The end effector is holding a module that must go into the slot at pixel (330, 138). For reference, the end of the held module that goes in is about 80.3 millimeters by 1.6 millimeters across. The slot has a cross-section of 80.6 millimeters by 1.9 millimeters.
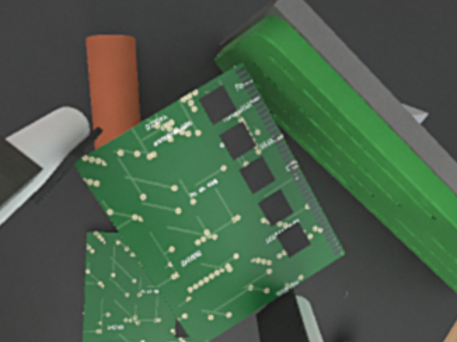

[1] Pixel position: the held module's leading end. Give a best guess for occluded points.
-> (296, 162)
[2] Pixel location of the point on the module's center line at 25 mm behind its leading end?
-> (237, 199)
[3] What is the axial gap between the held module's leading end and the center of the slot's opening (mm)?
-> 16.2
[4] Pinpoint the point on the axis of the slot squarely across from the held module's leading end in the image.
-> (302, 171)
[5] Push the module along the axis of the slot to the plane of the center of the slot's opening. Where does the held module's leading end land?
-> (326, 128)
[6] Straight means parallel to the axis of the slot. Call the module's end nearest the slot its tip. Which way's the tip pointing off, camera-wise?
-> Away from the camera.
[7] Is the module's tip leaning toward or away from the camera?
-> It's leaning away from the camera.
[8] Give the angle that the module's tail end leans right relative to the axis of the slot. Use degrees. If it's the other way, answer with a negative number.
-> -17
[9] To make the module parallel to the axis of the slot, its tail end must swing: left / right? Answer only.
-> right
